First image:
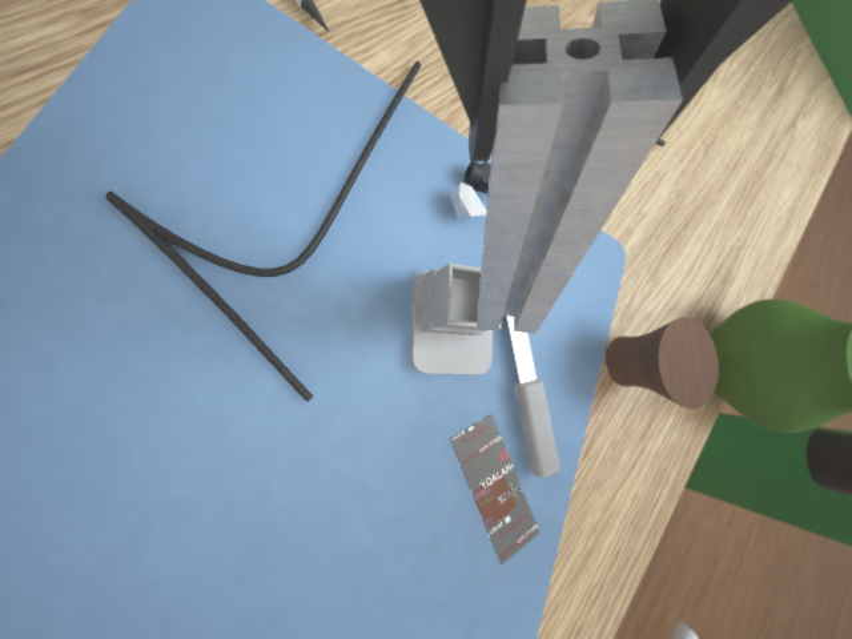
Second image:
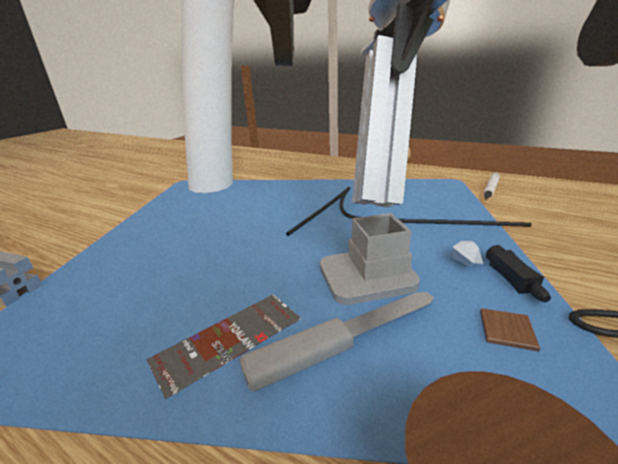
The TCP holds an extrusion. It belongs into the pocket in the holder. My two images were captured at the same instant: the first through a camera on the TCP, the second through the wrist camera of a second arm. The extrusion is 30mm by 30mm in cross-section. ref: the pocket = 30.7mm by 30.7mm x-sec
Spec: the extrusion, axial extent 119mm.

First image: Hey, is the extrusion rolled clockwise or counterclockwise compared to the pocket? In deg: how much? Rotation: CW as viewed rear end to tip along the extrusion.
clockwise, 6.7 degrees

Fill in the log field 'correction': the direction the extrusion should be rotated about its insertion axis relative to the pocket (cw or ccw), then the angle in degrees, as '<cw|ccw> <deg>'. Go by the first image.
ccw 6.7

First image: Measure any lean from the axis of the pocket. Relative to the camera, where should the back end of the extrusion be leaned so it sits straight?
Away from the camera

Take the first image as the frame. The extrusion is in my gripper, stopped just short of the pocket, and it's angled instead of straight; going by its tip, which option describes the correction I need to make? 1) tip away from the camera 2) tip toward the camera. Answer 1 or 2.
2

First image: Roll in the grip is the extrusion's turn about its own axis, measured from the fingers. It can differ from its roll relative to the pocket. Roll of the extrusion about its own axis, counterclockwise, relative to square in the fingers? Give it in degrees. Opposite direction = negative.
-7.0

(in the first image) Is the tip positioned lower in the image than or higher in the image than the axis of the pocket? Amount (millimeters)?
lower, 9 mm

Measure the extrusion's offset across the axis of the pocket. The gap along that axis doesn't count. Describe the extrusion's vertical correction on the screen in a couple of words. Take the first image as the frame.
Move it up

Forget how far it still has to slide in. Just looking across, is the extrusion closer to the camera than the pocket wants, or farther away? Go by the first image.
farther away

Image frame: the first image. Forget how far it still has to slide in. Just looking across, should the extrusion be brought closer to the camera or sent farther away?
closer
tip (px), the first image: (506, 304)
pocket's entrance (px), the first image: (475, 296)
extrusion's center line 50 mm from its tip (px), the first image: (522, 252)
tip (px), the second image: (375, 203)
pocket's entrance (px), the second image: (380, 224)
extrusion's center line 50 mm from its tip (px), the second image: (382, 138)
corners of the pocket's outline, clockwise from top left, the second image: (355, 219), (389, 214), (406, 230), (369, 236)
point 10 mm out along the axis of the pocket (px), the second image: (381, 213)
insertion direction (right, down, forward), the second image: [0.04, 0.88, 0.47]
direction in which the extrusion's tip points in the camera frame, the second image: [-0.10, 0.99, -0.03]
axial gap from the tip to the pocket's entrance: 22 mm
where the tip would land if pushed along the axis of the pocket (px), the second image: (374, 229)
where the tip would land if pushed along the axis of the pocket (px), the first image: (484, 310)
